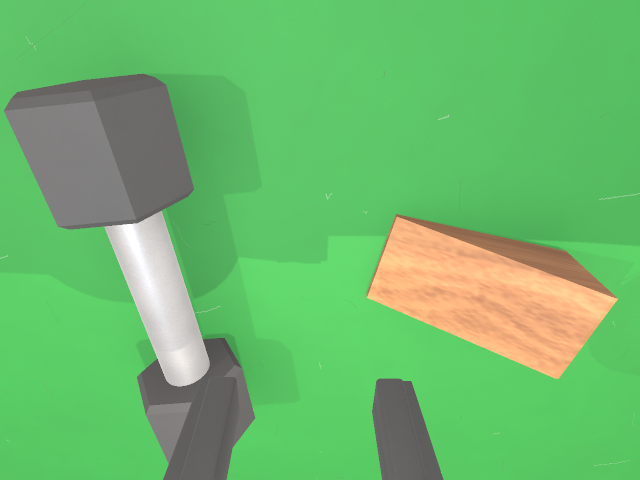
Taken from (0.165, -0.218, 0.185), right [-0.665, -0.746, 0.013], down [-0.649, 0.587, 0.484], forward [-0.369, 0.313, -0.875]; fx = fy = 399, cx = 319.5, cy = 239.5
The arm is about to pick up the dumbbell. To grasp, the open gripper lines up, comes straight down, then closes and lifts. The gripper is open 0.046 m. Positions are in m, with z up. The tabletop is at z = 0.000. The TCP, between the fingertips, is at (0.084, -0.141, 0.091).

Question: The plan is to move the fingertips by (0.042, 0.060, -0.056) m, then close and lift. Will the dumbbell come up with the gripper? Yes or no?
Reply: No
